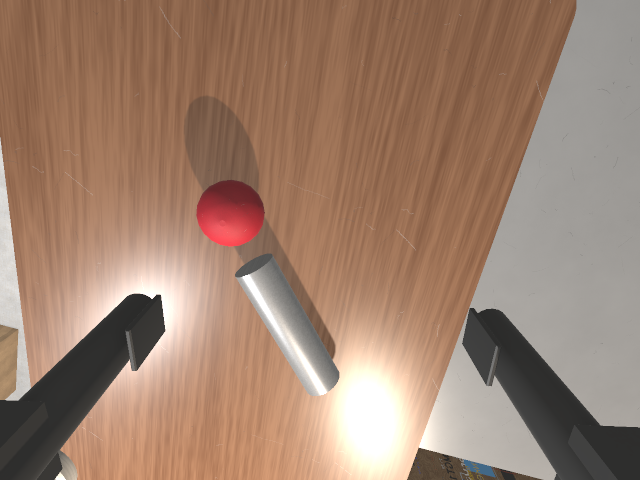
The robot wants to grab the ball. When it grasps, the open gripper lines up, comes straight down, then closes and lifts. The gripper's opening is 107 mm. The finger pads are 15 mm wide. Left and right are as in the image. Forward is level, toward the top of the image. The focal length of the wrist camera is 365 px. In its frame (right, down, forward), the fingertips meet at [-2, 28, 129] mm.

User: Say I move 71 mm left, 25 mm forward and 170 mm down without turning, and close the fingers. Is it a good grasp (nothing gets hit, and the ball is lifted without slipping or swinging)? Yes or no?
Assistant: No
